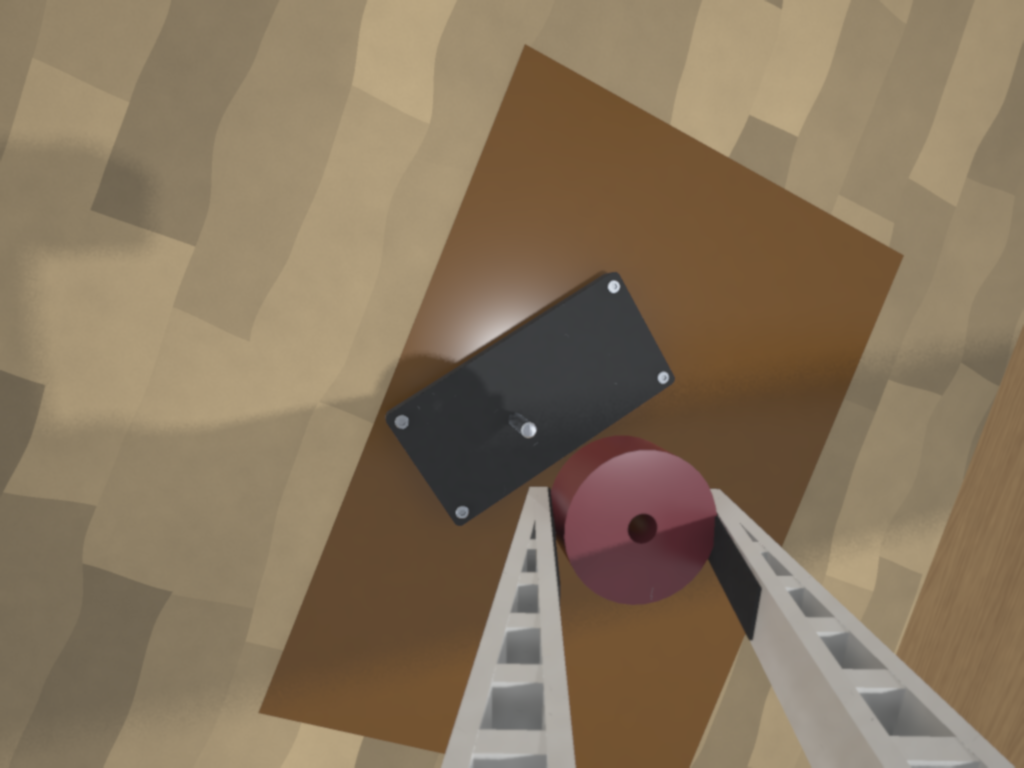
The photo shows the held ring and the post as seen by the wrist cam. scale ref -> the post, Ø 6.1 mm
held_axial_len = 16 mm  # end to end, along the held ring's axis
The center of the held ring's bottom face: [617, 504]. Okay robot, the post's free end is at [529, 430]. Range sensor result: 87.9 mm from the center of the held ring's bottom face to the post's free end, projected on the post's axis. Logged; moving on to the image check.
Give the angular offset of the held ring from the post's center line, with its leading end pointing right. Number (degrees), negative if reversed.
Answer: +3

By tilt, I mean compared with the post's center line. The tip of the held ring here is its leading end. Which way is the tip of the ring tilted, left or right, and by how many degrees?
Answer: Right, 3 degrees

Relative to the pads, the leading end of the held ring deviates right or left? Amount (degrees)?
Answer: 9° left

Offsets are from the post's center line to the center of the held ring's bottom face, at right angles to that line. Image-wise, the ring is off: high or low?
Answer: Low

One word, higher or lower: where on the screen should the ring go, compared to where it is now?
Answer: higher

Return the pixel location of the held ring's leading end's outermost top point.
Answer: [619, 435]

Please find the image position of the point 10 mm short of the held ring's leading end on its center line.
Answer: [632, 519]

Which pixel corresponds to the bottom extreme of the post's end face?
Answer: [529, 436]

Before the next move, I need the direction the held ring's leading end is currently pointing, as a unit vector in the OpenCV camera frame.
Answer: [-0.15, -0.11, 0.98]

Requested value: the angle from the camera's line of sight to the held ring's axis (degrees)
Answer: 27

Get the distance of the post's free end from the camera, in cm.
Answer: 22.3 cm

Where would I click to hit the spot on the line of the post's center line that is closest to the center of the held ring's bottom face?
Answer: [618, 500]

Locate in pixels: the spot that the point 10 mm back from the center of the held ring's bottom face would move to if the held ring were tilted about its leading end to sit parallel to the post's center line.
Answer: [635, 519]
